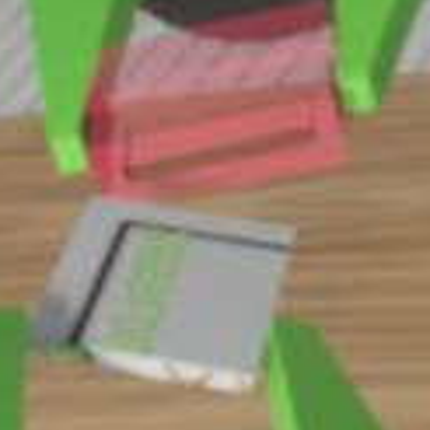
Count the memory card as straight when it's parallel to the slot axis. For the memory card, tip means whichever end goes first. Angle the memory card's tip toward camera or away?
away
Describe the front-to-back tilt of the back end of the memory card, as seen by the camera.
Leaning away from the camera
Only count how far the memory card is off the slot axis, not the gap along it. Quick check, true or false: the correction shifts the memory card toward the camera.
True
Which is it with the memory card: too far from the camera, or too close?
Too far from the camera, 1.2 mm.
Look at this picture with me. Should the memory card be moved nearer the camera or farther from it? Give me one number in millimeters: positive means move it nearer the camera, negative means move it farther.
+1.2 mm
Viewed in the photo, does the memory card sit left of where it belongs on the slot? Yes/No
Yes
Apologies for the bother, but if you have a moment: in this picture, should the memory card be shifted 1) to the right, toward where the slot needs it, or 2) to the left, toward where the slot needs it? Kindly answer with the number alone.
1
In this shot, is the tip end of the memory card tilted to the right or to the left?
It's tilted to the right.
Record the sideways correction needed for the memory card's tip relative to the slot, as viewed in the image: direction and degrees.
Left, 8°
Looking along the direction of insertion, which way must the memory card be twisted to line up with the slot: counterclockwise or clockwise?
counterclockwise
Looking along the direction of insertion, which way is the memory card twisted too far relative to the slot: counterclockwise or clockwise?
clockwise
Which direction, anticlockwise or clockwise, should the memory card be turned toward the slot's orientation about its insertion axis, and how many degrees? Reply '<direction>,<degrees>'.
anticlockwise,20
